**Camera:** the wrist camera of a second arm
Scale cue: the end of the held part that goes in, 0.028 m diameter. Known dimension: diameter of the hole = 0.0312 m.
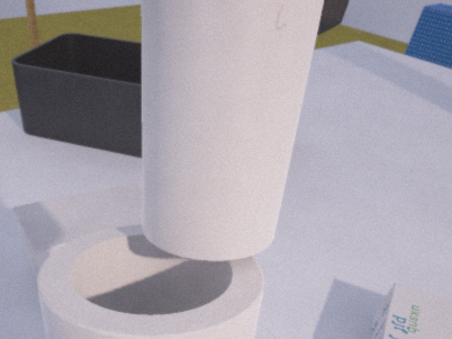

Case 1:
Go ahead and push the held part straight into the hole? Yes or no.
No. Swing the held part's tail end 2 degrees away from the camera, pivoting on its tip. Move the held part 11 mm left and 15 mm towards the camera. Then slide it straight in.
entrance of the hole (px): x=150, y=268
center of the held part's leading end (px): x=207, y=232
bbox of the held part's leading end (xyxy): [149, 208, 266, 261]
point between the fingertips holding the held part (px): x=213, y=8
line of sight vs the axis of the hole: 61 degrees
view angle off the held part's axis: 64 degrees
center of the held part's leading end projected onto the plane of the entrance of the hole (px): x=206, y=237
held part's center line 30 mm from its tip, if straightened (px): x=221, y=68
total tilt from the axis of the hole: 2 degrees
